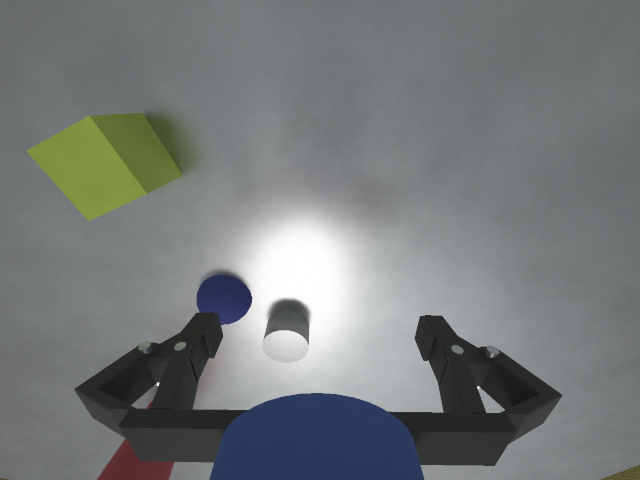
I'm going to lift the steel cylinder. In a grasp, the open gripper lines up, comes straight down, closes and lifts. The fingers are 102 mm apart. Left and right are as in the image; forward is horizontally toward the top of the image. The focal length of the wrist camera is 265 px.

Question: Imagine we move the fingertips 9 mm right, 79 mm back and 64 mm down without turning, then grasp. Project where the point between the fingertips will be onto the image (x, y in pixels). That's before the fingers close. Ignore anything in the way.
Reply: [330, 338]

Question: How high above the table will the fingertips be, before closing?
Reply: 10 mm

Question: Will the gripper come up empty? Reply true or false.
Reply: true
